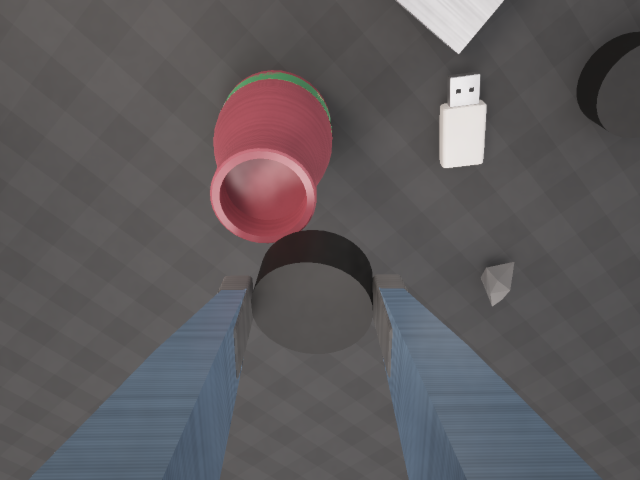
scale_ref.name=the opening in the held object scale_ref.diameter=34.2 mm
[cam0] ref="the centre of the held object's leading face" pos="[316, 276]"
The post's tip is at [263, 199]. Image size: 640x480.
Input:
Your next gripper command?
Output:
Swing the held object's tail end 6 degrees right and 3 degrees to the near side, pivoting on its leading end. Move the held object 18.5 mm left and 25.7 mm to the near side. Then slide it straight on.
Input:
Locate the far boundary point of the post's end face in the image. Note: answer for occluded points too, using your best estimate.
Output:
[262, 242]
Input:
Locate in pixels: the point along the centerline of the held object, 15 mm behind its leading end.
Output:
[312, 306]
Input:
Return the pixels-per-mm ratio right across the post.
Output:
3.3
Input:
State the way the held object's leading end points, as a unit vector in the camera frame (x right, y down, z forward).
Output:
[0.09, -0.56, 0.82]
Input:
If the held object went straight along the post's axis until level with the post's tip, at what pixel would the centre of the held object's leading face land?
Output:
[316, 270]
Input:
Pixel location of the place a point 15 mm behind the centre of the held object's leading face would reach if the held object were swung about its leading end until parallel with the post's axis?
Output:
[316, 305]
